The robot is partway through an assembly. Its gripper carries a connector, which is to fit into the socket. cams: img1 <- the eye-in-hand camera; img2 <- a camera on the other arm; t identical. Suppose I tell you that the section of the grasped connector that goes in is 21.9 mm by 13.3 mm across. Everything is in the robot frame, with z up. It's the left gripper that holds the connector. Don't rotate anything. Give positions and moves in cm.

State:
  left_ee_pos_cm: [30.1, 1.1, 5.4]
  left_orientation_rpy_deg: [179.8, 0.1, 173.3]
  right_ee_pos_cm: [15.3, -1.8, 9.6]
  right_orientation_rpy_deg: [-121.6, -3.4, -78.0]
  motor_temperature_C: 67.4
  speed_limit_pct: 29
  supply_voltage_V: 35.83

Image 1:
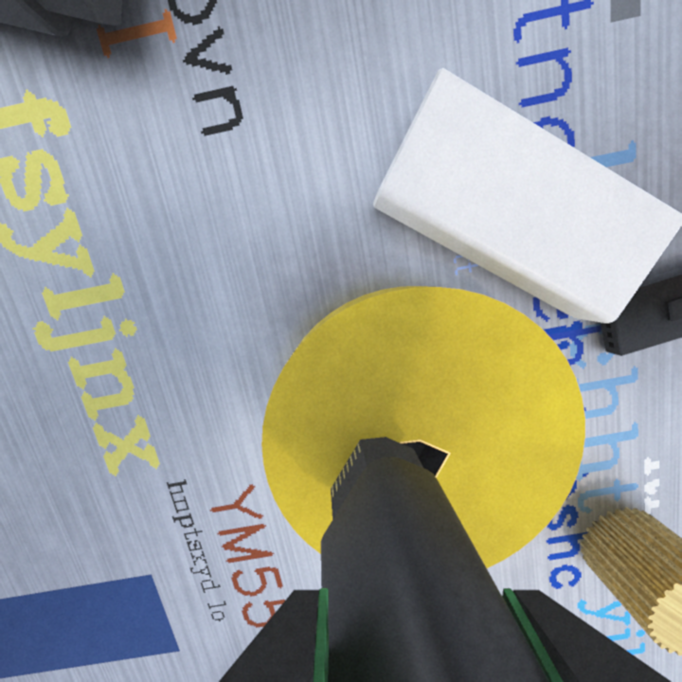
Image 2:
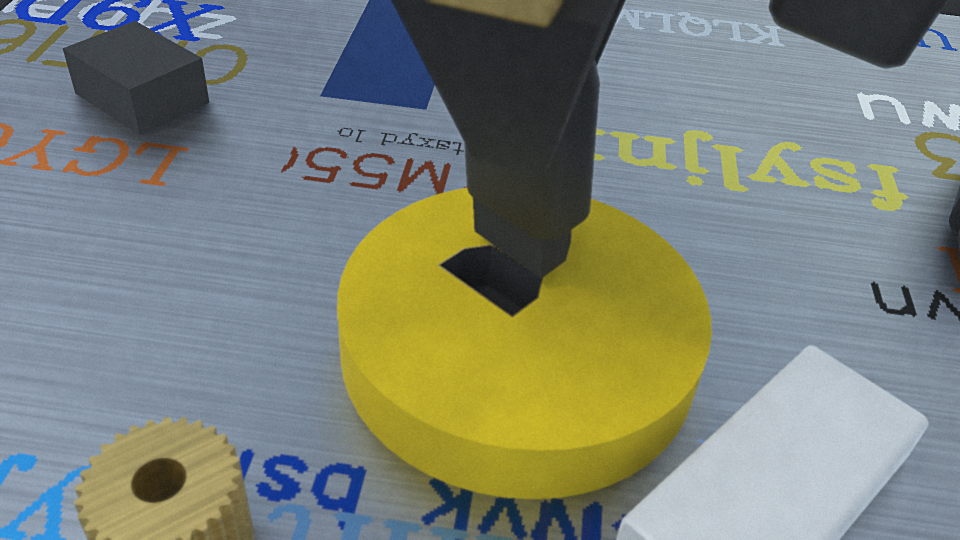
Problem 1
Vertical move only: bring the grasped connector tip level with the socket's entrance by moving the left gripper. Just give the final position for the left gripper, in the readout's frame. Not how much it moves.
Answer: [30.1, 1.1, 5.0]
